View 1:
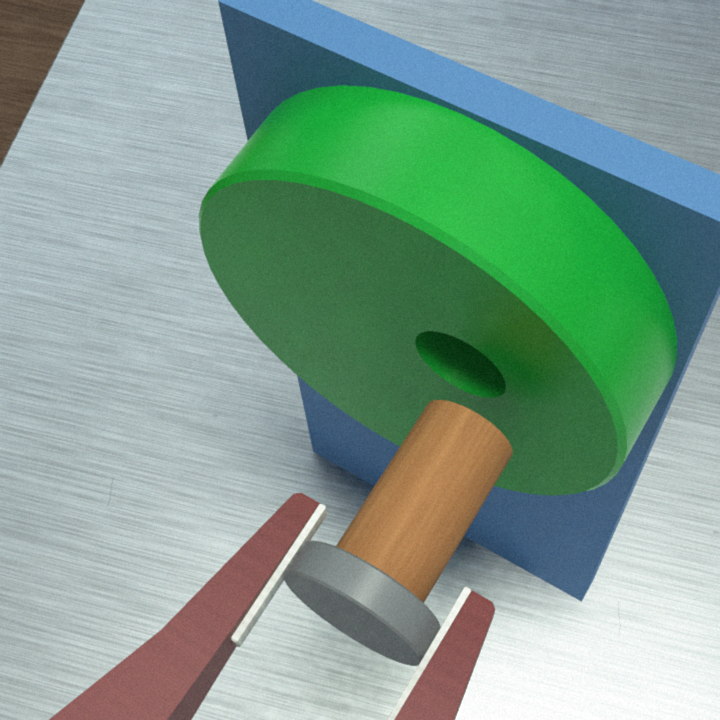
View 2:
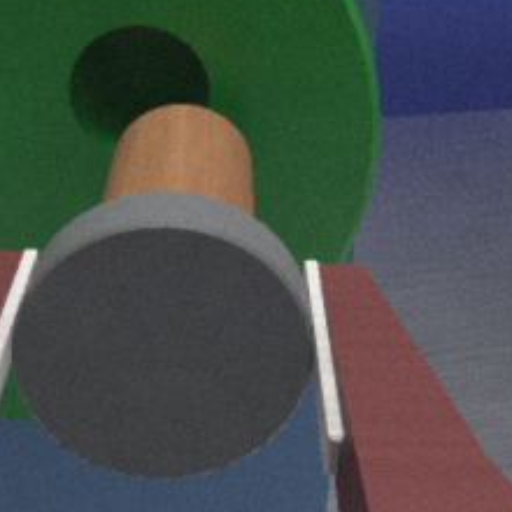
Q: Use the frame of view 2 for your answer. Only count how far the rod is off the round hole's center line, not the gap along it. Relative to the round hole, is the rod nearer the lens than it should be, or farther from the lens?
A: Farther

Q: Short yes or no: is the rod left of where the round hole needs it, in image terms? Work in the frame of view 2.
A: No

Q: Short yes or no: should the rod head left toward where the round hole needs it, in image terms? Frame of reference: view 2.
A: Yes

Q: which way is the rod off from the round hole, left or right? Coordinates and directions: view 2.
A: right
